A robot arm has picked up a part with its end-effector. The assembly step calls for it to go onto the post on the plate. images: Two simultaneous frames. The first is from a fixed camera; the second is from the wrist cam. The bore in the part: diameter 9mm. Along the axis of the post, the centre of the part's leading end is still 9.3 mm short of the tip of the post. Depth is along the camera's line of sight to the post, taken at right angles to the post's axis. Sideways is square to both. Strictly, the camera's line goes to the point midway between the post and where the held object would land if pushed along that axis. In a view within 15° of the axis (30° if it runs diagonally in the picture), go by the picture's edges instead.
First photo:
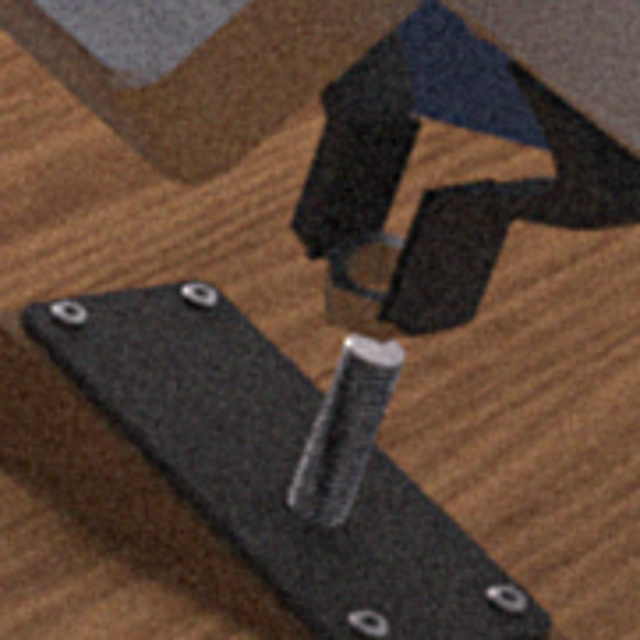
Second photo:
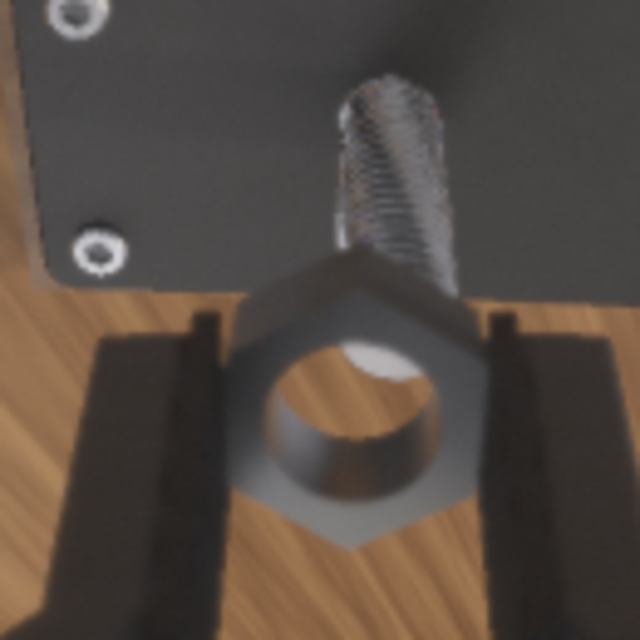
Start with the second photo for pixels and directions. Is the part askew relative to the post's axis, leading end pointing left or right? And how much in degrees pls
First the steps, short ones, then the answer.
Leading end at (355, 366)
10 mm back along its center line: (353, 460)
If it were straight, that would be at (355, 503)
The difference has a component of 1.1 px left
At about 20.72 px/mm, that's 1.1 / 20.72 = 0.1 mm
Its tail end leans asin(0.1 / 10) = 1° that way, so its leading end points right
Answer: right, 1°
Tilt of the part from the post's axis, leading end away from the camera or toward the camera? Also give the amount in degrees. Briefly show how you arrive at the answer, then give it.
Leading end at (355, 366)
10 mm back along its center line: (353, 460)
If it were straight, that would be at (355, 503)
The difference has a component of 38.2 px toward the camera
At about 14.22 px/mm, that's 38.2 / 14.22 = 2.7 mm
Its tail end leans asin(2.7 / 10) = 16° that way, so its leading end points away from the camera
Answer: away, 16°
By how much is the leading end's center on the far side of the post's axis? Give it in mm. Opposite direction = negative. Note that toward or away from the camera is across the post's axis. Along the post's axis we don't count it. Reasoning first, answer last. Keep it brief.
The second photo: leading end at (355, 366), post at (398, 335)
The first photo: leading end at (377, 307), post at (376, 348)
Let g be the gap along the axis, d the offset away from the second photo's camera, and s the offset to the right in the second photo
s ≈ -2.5 mm
In the second photo it looks 1.5 mm out along the axis: 0.65 g + 0.76 d + 0.02 s = 1.5
In the first photo it looks -1.7 mm across the axis (right is positive): 0.63 d - 0.78 s = -1.7
Solving: g = 9.2 mm, d = -5.8 mm
Answer: -5.8
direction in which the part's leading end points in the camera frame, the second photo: [0.01, -0.47, 0.88]
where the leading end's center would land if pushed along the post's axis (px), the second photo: (355, 261)
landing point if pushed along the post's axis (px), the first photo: (355, 366)
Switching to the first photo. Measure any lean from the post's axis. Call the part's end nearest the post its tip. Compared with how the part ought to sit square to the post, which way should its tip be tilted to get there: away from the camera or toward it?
Toward it
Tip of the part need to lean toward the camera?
Yes
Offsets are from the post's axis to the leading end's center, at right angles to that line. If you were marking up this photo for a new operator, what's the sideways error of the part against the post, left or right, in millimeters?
Left, 1.7 mm
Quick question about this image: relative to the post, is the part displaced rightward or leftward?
It's displaced leftward.
